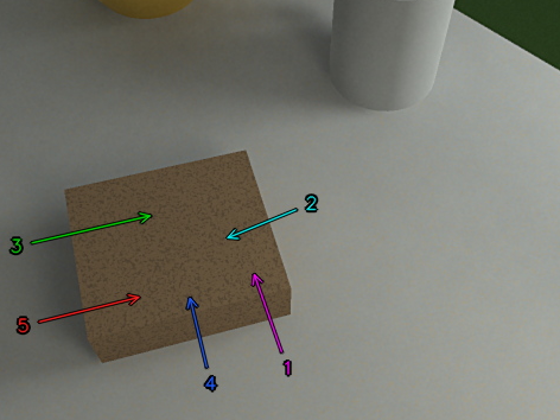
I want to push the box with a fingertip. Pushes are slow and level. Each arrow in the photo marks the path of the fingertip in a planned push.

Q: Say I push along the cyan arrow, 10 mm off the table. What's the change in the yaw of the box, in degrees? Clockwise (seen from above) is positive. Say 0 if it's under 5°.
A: 0
